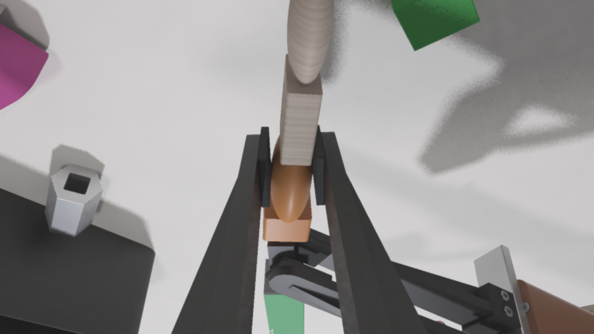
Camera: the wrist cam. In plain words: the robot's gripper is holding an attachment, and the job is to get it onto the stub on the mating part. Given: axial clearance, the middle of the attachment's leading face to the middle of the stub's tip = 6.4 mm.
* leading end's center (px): (285, 223)
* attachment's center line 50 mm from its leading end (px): (298, 112)
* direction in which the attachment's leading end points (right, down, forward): [-0.09, 0.71, 0.70]
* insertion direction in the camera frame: [0.01, 0.66, 0.75]
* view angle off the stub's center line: 32°
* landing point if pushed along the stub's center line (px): (285, 233)
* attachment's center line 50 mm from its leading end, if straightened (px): (278, 120)

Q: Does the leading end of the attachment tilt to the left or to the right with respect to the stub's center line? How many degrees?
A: left, 7°

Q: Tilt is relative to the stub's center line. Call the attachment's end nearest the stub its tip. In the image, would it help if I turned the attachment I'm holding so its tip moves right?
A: Yes

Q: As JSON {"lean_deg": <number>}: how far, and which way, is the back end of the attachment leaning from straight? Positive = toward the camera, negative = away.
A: {"lean_deg": -4}

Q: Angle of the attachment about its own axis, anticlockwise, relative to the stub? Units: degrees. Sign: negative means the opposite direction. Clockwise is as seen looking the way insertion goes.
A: +2

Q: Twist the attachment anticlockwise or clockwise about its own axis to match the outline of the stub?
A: clockwise
